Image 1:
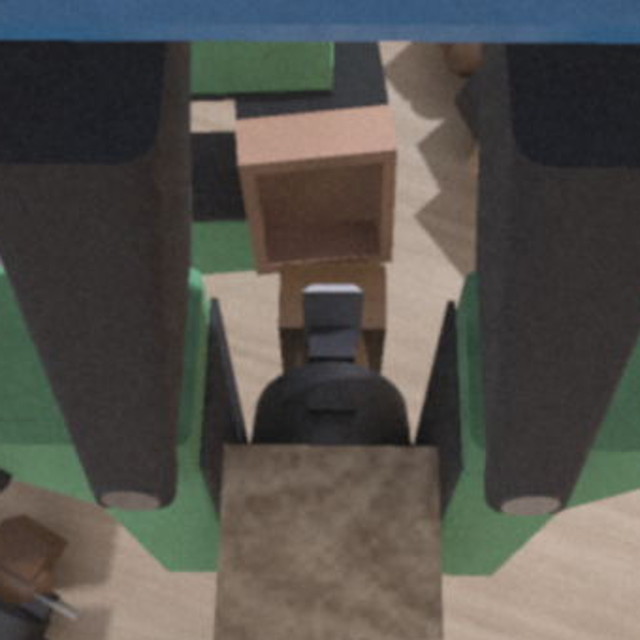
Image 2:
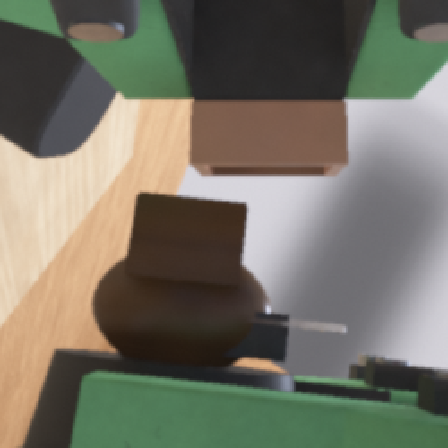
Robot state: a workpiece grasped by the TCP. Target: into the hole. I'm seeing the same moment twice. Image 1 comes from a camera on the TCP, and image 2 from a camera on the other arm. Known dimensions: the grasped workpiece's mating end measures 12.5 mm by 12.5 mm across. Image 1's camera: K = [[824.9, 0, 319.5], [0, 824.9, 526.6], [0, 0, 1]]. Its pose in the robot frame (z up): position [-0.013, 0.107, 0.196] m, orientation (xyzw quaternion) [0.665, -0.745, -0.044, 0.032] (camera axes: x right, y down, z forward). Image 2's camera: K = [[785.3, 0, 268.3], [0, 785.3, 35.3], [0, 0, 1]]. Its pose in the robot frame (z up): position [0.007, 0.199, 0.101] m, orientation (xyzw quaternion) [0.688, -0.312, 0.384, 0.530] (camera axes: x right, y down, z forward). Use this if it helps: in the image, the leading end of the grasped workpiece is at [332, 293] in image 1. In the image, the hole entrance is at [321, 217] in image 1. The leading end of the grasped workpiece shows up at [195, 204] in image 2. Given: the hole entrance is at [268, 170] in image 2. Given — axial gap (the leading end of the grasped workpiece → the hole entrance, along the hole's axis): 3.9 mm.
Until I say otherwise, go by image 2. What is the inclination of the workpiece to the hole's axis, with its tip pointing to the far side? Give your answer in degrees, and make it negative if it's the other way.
5.8
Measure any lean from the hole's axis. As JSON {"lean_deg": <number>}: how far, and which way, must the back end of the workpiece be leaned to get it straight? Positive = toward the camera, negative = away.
{"lean_deg": -5.8}
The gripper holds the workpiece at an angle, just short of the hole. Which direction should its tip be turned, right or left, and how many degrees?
Left, 6.2 degrees
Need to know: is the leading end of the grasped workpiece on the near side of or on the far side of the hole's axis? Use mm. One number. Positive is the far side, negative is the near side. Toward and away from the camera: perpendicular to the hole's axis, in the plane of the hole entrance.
1.1
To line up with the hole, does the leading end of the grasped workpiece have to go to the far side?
no
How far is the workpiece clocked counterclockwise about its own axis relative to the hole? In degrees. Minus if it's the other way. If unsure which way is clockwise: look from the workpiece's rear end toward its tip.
-2.0
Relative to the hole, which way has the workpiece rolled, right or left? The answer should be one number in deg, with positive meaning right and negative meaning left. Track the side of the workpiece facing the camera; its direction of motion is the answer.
2.0
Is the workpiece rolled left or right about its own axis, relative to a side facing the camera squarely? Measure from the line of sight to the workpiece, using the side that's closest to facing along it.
left
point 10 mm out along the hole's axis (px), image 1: [329, 284]
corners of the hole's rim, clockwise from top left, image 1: [253, 175], [383, 162], [380, 255], [267, 266]
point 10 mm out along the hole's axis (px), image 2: [268, 257]
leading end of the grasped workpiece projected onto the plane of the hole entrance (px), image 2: [196, 171]
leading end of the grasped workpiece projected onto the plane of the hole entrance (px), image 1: [329, 268]
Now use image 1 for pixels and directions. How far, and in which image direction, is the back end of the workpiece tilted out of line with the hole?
6.3° to the left
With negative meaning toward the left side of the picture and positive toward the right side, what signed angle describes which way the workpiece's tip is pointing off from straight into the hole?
+6.3°
